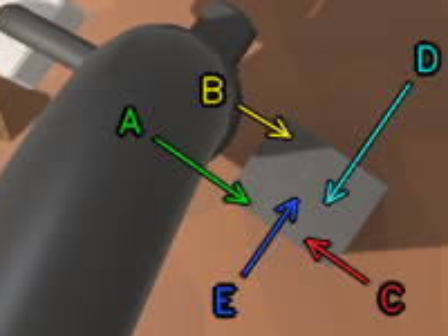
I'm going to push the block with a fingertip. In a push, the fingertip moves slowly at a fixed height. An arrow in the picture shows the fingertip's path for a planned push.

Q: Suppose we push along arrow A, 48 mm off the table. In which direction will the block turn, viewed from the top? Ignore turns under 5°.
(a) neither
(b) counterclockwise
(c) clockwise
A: b
